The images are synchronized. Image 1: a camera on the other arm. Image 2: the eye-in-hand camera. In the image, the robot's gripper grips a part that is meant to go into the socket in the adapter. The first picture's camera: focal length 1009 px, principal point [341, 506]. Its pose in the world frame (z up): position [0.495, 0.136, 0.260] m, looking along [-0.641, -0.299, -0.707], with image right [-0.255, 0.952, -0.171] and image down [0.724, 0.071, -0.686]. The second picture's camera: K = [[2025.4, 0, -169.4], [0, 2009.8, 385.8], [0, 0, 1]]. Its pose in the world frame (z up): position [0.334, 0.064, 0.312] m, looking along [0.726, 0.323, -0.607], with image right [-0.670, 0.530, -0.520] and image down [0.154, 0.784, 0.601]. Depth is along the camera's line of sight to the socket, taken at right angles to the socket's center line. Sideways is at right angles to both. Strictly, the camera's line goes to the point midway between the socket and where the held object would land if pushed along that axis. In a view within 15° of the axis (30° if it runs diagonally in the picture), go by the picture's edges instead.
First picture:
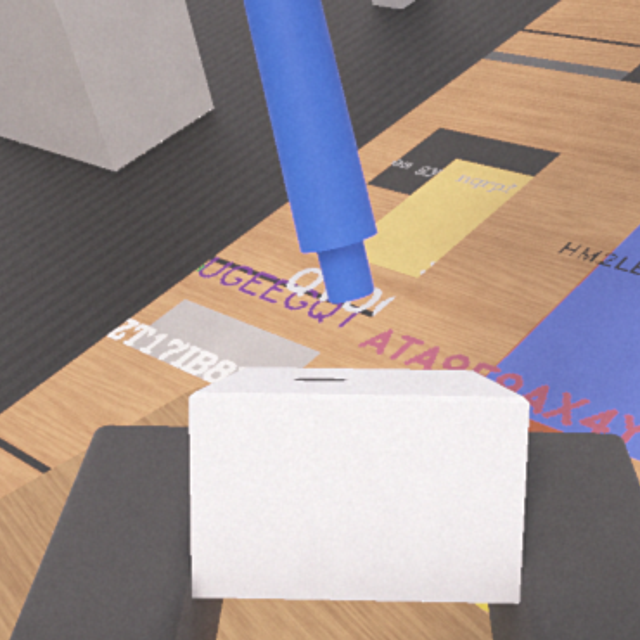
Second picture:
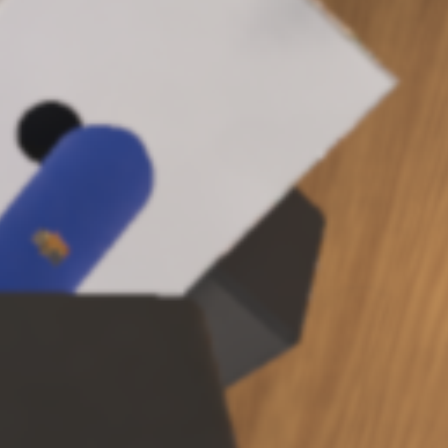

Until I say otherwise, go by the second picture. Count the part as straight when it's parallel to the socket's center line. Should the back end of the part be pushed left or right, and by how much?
Right, 17°
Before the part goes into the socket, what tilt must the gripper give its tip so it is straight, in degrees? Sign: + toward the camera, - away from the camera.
+7°
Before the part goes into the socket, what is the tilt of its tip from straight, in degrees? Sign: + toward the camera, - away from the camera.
-7°
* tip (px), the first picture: [351, 296]
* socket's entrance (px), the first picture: [320, 379]
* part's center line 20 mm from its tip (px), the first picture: [298, 69]
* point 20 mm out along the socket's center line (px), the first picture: [322, 150]
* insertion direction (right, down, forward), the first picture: [-0.01, 0.98, 0.19]
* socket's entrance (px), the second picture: [49, 133]
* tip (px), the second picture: [117, 156]
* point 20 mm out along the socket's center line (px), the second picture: [74, 219]
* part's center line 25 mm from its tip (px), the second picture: [27, 265]
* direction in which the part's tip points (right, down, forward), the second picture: [0.33, -0.36, 0.87]
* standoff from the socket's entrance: 8 mm
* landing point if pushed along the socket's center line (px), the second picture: [106, 126]
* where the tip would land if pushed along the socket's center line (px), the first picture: [350, 378]
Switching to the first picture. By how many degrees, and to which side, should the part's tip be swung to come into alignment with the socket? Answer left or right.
14 degrees, left
